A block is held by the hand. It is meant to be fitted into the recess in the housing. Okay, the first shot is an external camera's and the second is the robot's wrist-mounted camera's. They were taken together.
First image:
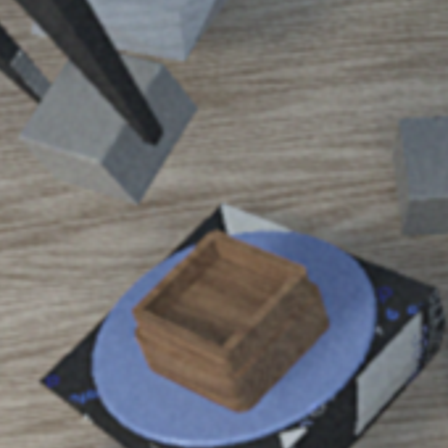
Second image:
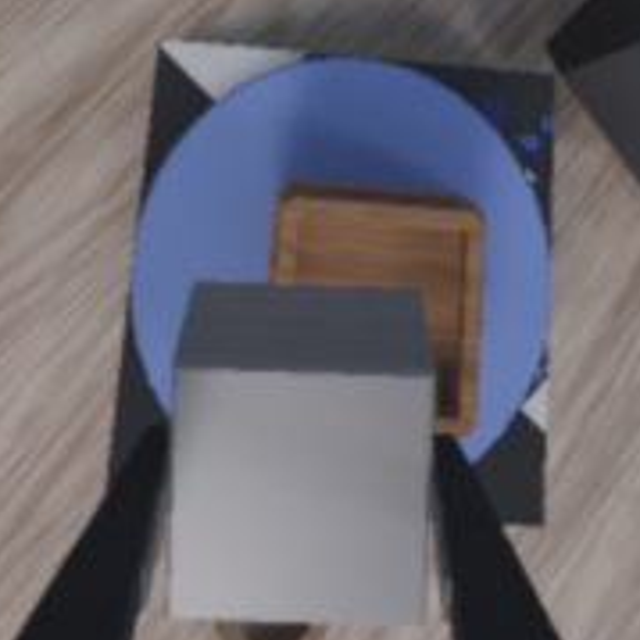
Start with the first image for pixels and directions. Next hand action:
Swing the block's tail end 14° right and 9° away from the camera, pivoting on its leading end. Turn it 3° clockwise, as seen from its tail end. Shift the block 9.5 mm right and 12.0 mm toward the camera. Then push it straight in.
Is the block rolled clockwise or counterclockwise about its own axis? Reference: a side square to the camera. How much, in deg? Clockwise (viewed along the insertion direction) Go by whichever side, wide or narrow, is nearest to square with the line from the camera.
Counterclockwise, 23°
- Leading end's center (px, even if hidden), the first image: (127, 145)
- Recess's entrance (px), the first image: (218, 290)
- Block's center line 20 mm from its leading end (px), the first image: (92, 105)
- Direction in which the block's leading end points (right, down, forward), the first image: [0.48, 0.44, 0.75]
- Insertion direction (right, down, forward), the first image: [0.30, 0.66, 0.69]
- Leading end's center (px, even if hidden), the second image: (303, 393)
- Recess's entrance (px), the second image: (377, 315)
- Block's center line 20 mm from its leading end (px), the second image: (299, 483)
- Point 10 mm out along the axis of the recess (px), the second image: (381, 327)
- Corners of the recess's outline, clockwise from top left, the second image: (298, 215), (468, 230), (460, 420), (282, 405)
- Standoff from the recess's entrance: 54.5 mm
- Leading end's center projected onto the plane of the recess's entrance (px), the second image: (300, 316)
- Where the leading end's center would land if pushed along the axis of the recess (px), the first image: (180, 278)
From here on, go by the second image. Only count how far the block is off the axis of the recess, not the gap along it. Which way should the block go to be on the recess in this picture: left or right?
right
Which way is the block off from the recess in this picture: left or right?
left
